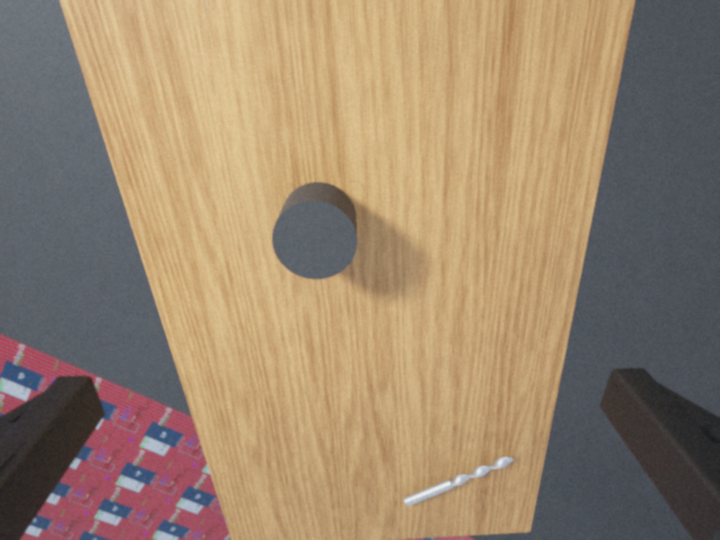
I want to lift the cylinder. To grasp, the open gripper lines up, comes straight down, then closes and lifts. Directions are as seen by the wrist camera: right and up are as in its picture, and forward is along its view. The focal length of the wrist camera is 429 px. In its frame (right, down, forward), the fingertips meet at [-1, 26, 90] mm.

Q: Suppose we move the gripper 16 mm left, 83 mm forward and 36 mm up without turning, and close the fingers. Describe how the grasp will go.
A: The fingers miss it, and close on air.

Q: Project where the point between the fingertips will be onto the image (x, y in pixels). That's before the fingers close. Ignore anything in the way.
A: [317, 243]

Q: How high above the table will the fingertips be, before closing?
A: 30 mm

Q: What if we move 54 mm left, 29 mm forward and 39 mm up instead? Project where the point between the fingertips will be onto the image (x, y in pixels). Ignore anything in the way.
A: [161, 223]

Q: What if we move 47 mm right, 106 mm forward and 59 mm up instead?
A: [460, 197]

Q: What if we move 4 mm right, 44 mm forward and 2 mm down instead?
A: [369, 358]

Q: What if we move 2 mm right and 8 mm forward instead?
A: [365, 381]

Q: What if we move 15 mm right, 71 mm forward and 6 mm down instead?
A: [395, 354]

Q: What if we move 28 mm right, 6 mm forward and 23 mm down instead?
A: [479, 486]

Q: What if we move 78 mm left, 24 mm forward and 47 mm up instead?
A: [62, 190]
